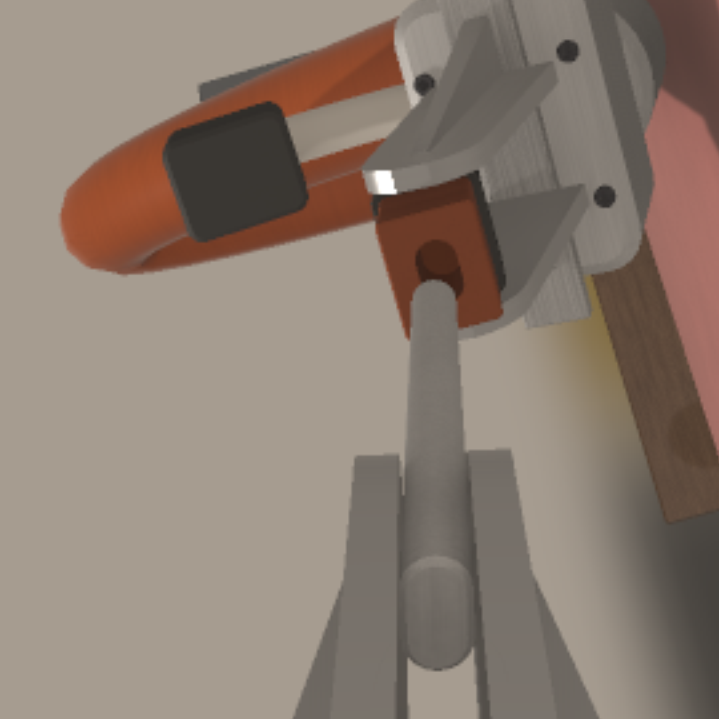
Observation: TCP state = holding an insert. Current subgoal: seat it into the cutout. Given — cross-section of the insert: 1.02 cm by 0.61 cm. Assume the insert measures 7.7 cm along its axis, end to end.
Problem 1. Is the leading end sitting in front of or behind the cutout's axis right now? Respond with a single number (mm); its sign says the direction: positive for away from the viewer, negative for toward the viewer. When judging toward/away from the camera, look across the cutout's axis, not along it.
-1
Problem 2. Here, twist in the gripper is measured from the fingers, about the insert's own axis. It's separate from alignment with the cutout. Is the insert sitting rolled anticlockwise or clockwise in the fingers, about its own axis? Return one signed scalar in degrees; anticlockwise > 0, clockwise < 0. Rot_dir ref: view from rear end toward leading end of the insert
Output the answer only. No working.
0
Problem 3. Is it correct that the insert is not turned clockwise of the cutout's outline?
No
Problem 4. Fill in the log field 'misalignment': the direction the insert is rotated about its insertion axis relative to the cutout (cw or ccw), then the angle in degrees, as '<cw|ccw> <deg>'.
cw 13
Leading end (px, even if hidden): [434, 313]
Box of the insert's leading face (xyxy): [416, 283, 452, 344]
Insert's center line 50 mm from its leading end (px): [435, 471]
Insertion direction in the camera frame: [-0.02, -0.16, 0.99]
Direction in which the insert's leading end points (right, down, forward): [-0.02, -0.16, 0.99]
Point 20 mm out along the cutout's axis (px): [440, 312]
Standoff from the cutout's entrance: 24 mm
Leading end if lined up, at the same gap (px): [440, 321]
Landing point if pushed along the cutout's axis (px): [434, 265]
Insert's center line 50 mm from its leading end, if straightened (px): [435, 471]
